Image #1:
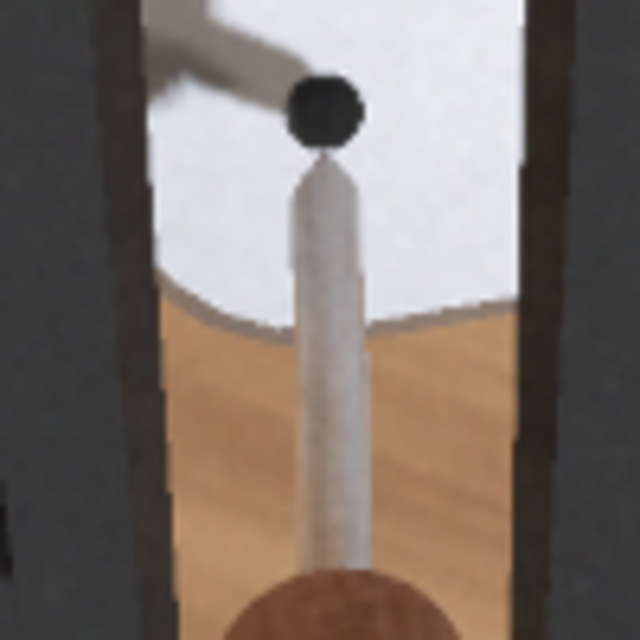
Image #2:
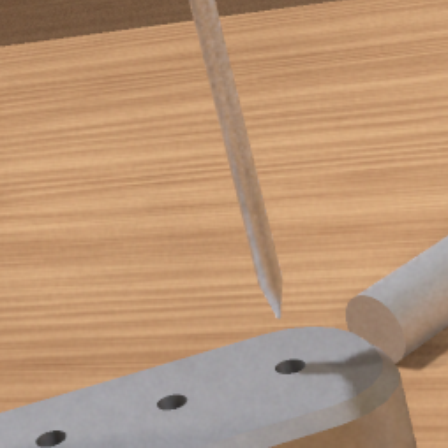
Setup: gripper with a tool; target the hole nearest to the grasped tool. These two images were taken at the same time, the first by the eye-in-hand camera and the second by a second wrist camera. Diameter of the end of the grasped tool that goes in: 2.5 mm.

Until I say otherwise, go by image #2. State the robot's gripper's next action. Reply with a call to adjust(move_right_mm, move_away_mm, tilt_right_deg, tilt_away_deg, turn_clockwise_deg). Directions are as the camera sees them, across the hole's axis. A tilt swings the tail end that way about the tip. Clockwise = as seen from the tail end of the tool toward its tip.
adjust(0.0, 0.4, 0, -1, 0)

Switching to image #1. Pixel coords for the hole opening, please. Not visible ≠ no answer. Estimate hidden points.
(323, 112)

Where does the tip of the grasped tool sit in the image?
(324, 157)

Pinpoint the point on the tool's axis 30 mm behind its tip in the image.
(336, 554)

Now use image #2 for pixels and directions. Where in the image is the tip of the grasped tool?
(279, 317)

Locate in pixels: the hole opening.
(290, 366)

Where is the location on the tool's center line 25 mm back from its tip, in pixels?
(218, 69)

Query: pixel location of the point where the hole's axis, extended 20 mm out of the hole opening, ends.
(244, 169)

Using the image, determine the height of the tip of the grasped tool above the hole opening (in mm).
5 mm

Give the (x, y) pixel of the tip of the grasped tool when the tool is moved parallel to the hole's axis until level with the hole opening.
(291, 368)

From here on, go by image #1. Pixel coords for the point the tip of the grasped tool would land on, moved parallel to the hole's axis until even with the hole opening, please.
(323, 101)

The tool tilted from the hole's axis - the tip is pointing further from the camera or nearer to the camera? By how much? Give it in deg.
nearer, 1°
